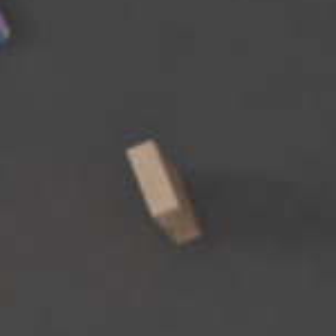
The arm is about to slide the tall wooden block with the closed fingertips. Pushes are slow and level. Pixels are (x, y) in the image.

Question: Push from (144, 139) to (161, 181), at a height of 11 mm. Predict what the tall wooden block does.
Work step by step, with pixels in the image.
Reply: In the image, it goes mostly down.
The center of mass is at (165, 194). Projected to the push's height, it's at (174, 204).
The push's line passes through the center of mass.
Pushing down, through the center of mass, slides it with almost no turn.
Answer: It slides along with almost no turn.
